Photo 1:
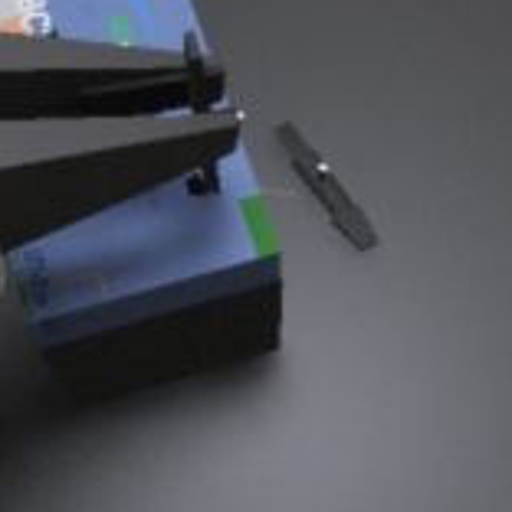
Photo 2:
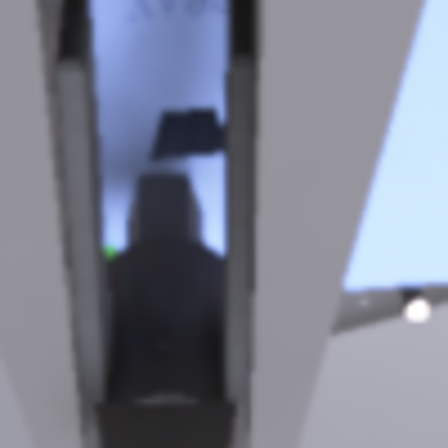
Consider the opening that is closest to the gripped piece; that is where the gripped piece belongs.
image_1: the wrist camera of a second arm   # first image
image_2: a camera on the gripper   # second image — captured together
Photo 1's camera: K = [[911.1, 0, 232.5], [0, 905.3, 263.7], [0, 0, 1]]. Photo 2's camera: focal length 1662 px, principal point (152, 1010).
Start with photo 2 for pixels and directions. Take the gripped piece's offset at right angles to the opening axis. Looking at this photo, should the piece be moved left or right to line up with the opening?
It should be moved right.

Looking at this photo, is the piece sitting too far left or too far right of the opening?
It's sitting too far left.

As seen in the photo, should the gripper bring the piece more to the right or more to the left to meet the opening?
It should bring it more to the right.

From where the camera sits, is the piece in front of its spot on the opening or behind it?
behind

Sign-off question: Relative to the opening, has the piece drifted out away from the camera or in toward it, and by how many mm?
Out away from the camera, 3.3 mm

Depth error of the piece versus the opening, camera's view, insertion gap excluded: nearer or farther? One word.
farther
